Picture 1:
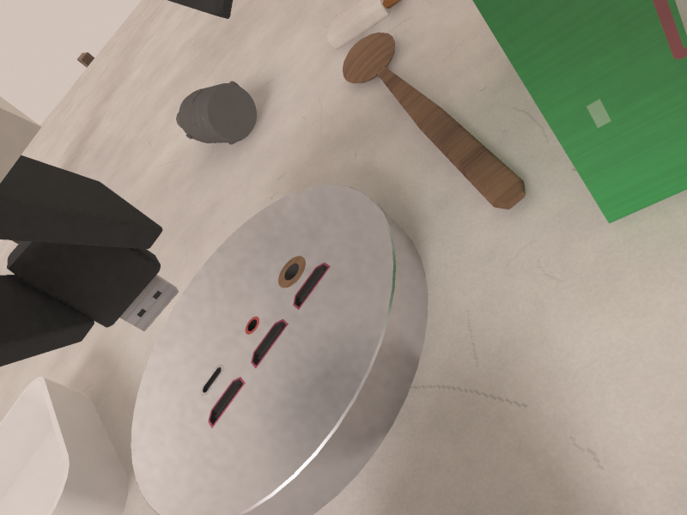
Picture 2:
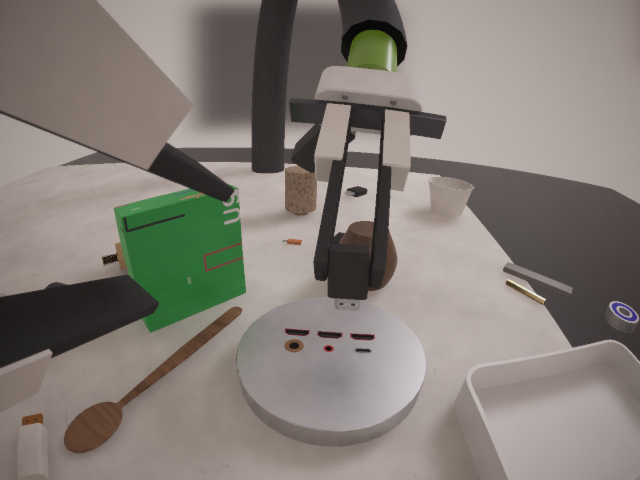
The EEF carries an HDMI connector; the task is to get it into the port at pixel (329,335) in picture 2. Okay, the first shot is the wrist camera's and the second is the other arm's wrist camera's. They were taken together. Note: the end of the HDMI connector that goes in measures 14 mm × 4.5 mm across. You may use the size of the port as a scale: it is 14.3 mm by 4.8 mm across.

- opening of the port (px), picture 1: (268, 341)
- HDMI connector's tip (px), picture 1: (160, 308)
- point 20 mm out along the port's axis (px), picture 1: (214, 309)
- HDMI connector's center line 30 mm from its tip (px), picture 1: (59, 246)
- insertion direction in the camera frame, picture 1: [0.64, 0.52, 0.57]
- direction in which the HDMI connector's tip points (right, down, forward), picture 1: [0.60, 0.54, 0.59]
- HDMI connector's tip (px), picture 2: (347, 308)
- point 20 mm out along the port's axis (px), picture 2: (331, 309)
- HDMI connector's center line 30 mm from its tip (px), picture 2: (349, 259)
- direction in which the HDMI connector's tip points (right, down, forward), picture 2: [0.01, 0.92, 0.40]
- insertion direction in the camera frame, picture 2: [-0.03, 0.90, 0.42]
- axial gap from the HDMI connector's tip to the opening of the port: 28.4 mm
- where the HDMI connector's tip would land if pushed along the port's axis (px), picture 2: (343, 346)
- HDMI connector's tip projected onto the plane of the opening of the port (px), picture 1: (238, 352)

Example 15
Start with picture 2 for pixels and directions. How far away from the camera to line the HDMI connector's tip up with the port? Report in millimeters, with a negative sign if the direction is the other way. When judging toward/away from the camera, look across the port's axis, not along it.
9.3

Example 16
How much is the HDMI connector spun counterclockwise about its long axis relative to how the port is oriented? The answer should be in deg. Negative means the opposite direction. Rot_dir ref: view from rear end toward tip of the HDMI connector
-4

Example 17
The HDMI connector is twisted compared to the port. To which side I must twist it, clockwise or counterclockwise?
Counterclockwise

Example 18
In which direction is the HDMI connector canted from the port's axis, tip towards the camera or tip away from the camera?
towards

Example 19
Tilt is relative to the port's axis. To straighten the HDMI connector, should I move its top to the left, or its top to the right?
Top to the right

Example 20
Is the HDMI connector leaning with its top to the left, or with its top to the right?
Top to the left

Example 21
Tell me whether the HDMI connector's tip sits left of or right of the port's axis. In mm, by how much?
right, 8.7 mm

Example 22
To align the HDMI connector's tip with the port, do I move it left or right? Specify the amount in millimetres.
left, 8.7 mm

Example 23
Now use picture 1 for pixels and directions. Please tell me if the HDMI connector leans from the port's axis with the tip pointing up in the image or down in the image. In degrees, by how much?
down, 2°

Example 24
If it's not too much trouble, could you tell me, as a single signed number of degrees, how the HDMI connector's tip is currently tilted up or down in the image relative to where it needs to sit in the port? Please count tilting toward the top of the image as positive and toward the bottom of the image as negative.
-2°
